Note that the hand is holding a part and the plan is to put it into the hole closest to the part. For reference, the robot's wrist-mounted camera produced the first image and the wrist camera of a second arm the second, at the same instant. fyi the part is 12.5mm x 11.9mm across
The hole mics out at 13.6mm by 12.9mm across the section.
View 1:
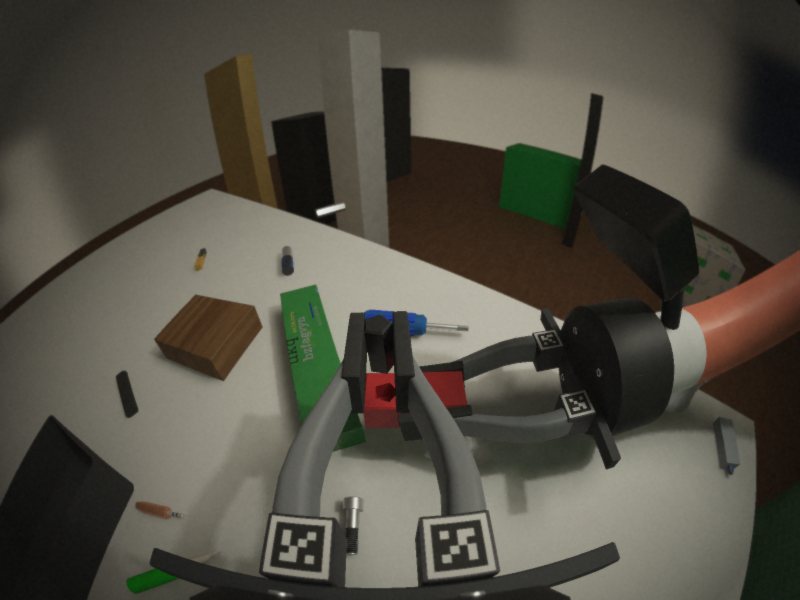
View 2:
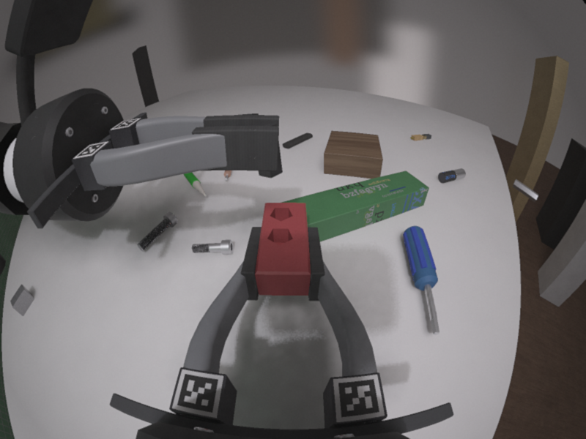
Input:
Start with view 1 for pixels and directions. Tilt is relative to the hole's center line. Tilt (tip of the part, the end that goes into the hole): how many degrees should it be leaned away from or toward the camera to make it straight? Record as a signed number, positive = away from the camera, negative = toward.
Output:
-5.0°
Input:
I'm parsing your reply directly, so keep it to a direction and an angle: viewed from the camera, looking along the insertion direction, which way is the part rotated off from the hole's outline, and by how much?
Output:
counterclockwise 5.5°
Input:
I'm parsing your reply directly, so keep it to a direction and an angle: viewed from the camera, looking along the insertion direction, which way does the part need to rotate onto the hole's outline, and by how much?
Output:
clockwise 5.5°
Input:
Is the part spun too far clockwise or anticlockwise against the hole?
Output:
anticlockwise
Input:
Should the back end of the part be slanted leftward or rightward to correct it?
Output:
It should be slanted rightward.
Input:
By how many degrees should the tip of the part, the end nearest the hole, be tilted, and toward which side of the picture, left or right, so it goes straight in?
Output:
1.9° to the left
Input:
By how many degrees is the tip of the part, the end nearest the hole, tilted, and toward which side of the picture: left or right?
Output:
1.9° to the right
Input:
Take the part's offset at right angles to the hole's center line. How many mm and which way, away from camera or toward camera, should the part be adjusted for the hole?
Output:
5 mm away from the camera.
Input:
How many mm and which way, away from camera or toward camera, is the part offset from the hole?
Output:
5 mm toward the camera.
